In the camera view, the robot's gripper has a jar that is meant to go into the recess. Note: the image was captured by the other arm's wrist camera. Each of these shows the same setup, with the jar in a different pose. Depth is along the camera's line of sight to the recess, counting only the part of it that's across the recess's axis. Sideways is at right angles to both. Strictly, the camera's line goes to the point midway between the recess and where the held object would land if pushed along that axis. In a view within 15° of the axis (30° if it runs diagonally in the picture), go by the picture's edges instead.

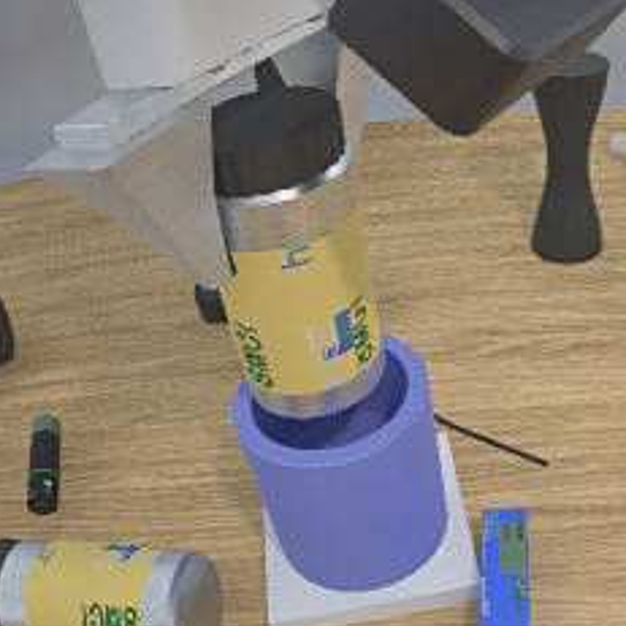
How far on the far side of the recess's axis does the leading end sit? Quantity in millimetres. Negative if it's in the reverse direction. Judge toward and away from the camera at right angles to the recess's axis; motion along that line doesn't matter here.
1.8
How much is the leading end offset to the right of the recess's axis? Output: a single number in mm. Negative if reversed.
-1.7

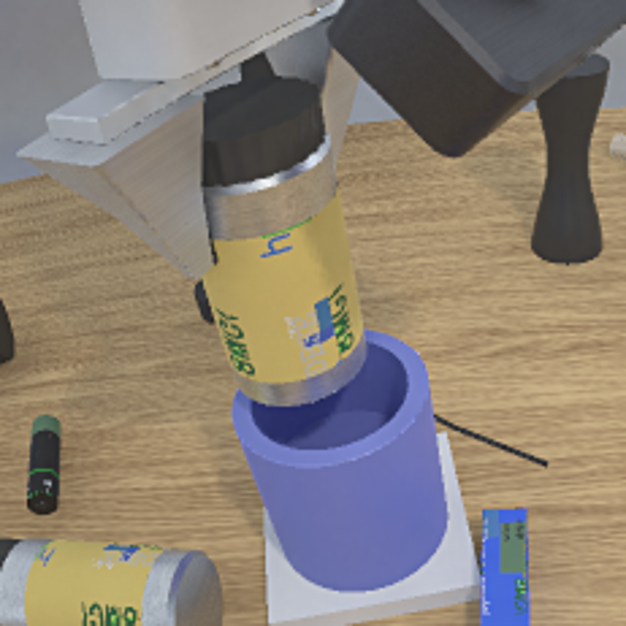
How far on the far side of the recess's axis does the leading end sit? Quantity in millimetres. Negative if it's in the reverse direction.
6.6
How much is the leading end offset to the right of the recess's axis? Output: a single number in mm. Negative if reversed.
-6.0

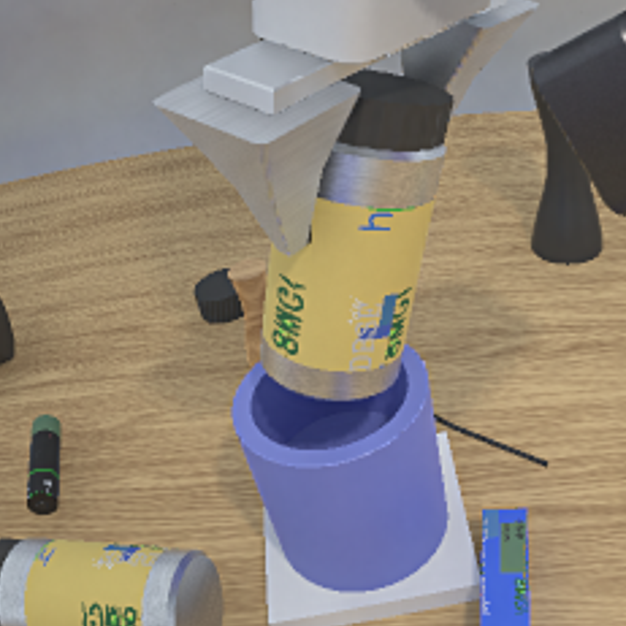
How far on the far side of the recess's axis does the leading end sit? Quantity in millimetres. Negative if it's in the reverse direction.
-1.2
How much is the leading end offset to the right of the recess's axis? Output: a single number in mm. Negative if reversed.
2.0

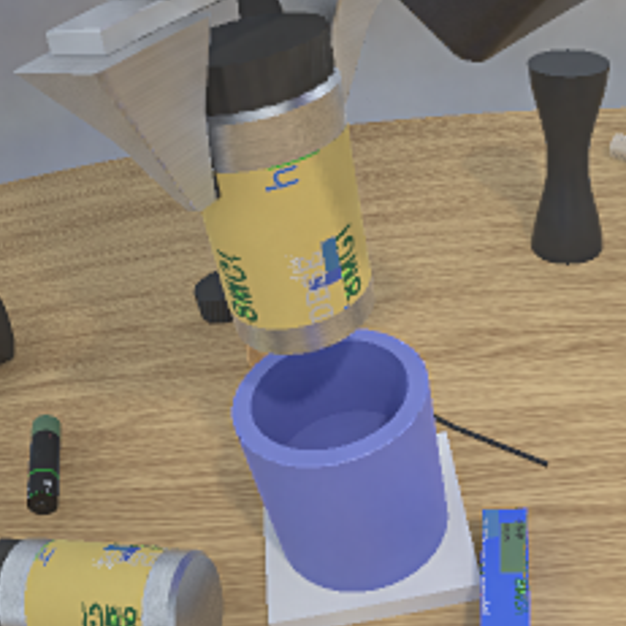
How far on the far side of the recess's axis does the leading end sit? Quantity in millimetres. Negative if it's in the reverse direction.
6.8
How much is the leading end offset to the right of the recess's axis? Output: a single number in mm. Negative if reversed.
-1.1

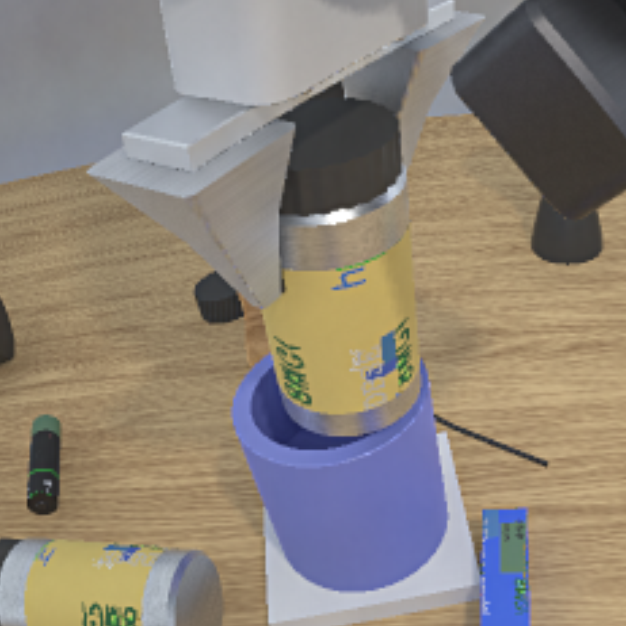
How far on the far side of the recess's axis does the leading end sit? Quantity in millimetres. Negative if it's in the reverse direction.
-6.4
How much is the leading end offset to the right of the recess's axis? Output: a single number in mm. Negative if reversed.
7.0

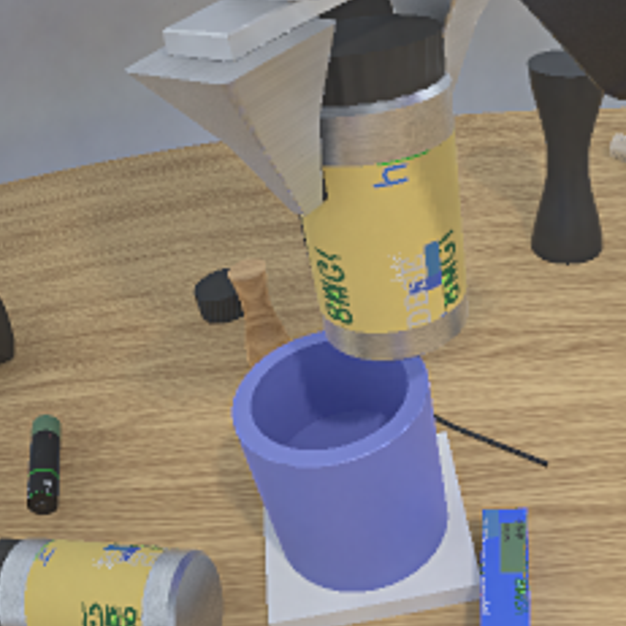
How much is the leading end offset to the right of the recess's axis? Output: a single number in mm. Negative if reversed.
24.1

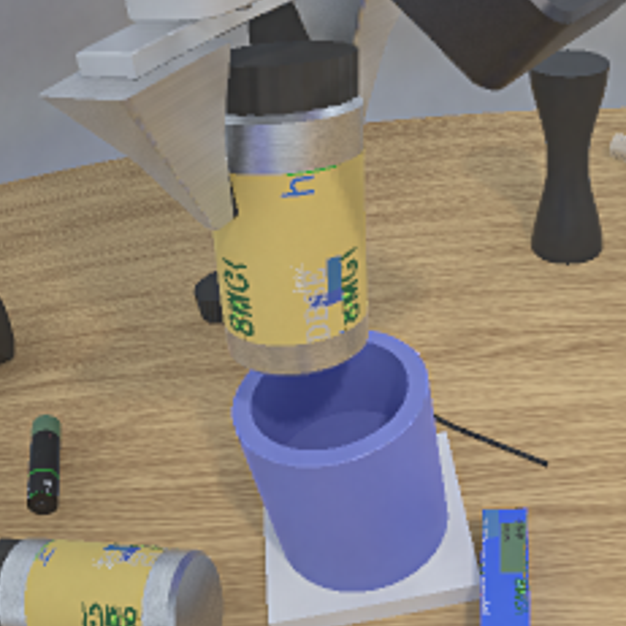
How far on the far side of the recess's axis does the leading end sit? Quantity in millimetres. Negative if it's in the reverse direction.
2.5
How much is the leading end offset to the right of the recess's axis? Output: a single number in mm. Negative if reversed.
-5.1

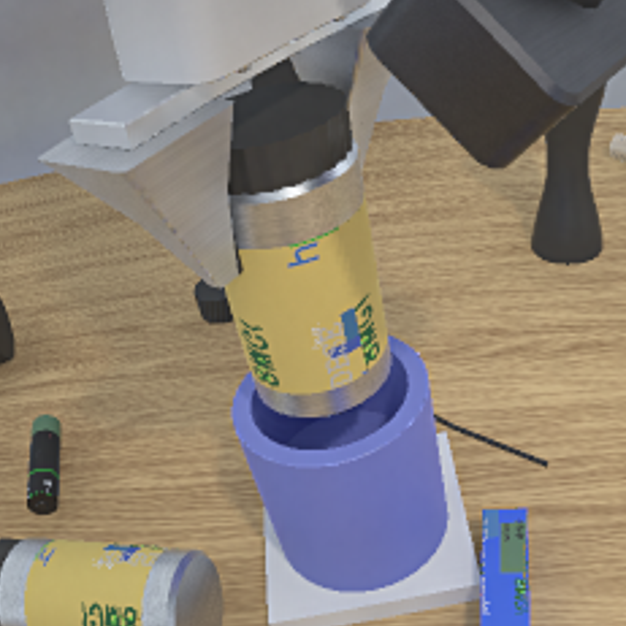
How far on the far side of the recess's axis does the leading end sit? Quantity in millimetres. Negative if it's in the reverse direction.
0.0
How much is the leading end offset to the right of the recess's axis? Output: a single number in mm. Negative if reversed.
0.0
